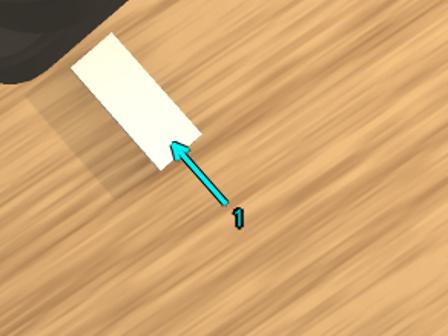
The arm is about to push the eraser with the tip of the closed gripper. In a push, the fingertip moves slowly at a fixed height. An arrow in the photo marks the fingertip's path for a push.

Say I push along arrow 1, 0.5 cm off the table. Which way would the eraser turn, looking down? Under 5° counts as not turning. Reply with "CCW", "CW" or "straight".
straight
